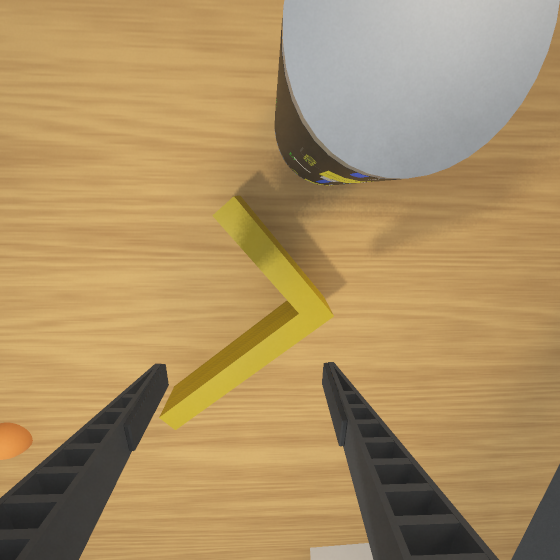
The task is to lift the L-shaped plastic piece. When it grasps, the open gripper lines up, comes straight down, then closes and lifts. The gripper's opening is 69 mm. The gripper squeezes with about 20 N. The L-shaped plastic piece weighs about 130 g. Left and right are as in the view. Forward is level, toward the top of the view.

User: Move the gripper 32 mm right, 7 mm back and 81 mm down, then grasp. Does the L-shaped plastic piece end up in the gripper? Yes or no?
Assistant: Yes

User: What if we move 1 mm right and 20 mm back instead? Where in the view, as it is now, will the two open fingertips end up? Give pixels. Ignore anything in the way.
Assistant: (176, 409) and (323, 407)

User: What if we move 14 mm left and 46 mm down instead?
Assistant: (172, 324) and (285, 324)
